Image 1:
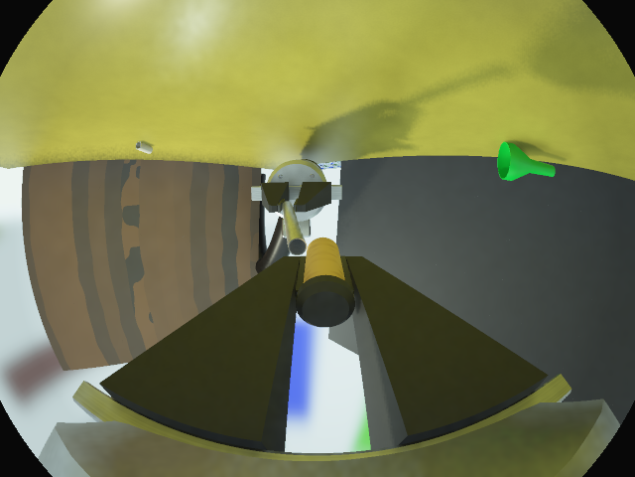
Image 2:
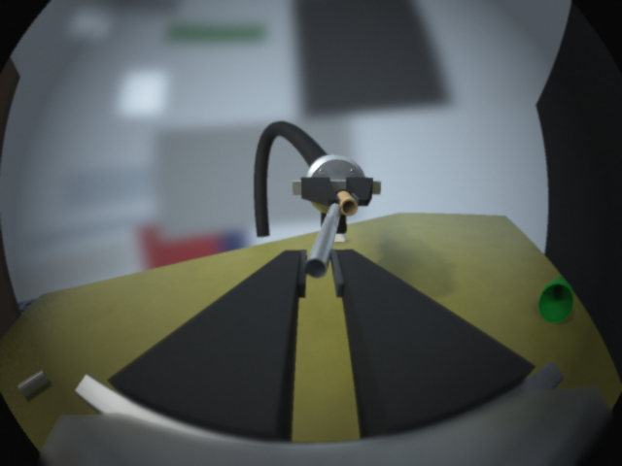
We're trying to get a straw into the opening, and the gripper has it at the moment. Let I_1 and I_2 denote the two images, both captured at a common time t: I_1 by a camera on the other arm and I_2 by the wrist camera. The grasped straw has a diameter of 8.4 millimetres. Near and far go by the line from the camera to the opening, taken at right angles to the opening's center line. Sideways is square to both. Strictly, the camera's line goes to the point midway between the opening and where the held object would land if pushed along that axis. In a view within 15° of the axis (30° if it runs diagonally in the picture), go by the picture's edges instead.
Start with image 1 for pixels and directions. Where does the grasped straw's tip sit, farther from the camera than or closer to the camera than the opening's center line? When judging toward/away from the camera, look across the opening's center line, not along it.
Farther
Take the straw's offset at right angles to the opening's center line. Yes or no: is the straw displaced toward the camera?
No
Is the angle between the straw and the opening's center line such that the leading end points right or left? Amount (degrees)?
Right, 11°
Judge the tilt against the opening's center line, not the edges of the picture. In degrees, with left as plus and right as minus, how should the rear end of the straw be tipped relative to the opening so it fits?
-11°
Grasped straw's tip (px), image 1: x=297, y=246
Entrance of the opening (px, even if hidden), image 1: x=322, y=251
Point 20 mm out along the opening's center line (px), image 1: x=321, y=235
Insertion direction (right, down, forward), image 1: [0.00, 0.36, -0.93]
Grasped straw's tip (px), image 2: x=335, y=209
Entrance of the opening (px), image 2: x=349, y=207
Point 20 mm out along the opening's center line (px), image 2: x=354, y=215
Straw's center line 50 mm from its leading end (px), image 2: x=327, y=234
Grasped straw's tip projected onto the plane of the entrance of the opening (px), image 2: x=334, y=207
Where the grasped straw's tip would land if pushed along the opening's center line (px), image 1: x=296, y=252
